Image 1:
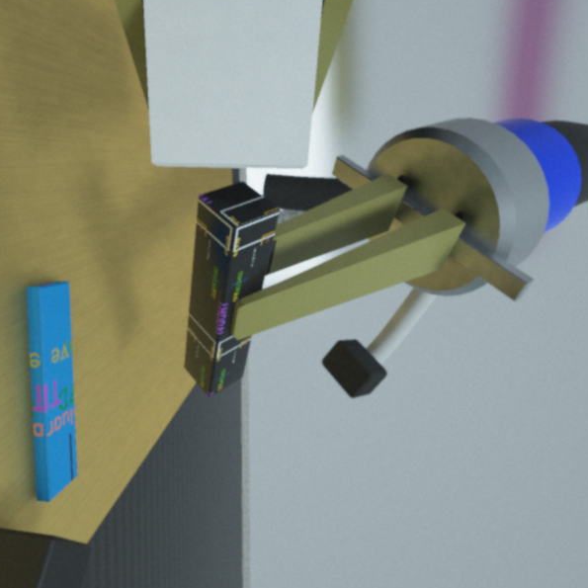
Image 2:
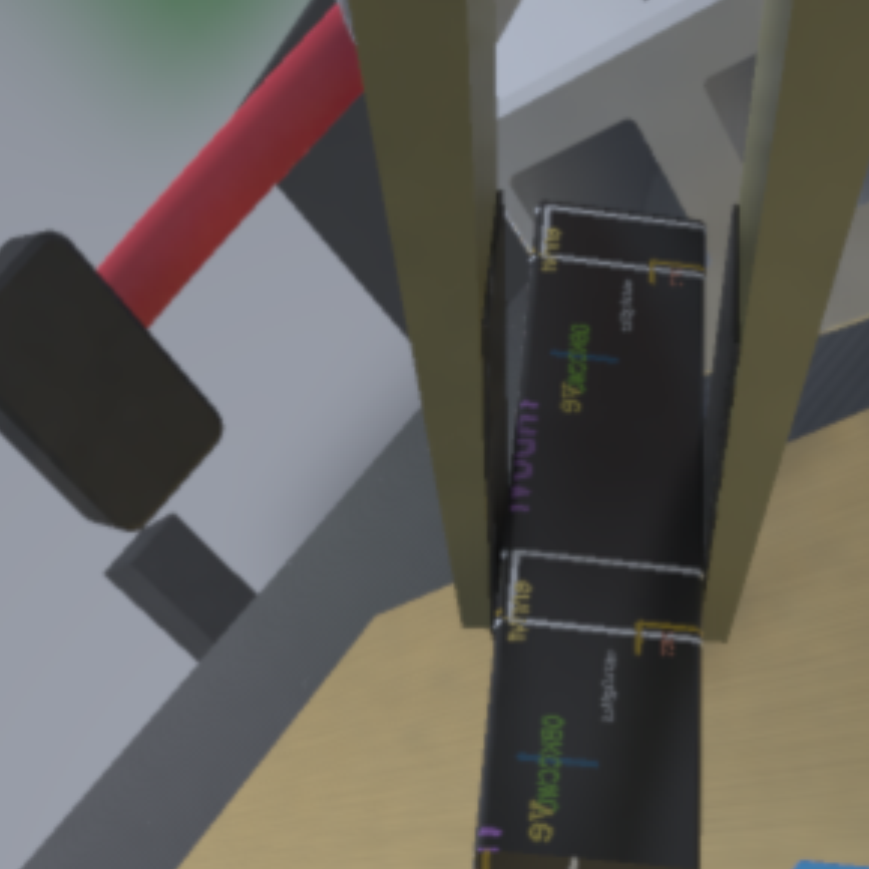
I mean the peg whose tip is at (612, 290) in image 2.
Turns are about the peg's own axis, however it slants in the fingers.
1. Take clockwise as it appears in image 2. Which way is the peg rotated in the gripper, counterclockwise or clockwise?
clockwise
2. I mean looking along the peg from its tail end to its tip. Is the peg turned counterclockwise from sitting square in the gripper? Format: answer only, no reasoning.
no
